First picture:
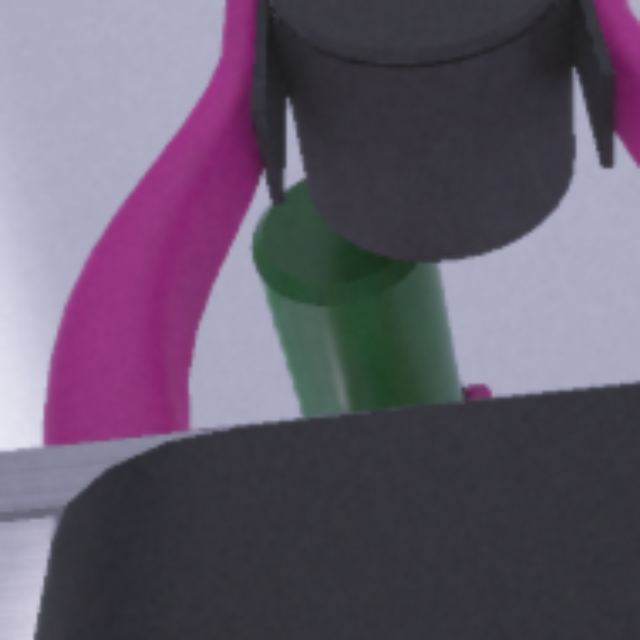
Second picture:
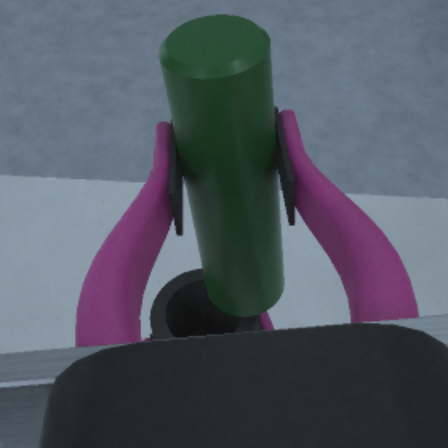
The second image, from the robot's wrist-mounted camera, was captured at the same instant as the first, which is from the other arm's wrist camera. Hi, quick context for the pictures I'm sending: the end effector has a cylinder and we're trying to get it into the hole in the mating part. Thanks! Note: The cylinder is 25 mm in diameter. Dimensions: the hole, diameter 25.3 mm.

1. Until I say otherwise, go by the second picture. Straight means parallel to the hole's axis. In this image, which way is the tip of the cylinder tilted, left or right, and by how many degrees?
Right, 2.0 degrees

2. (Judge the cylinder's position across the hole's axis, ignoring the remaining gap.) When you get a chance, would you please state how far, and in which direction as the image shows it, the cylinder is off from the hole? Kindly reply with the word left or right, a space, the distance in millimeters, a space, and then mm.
right 15 mm

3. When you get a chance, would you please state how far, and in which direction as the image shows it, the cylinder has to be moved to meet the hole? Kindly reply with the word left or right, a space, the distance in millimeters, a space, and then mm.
left 15 mm

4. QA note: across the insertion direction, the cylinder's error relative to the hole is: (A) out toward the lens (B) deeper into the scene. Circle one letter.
B

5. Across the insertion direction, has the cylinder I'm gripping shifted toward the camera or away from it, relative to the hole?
It has shifted away from the camera.
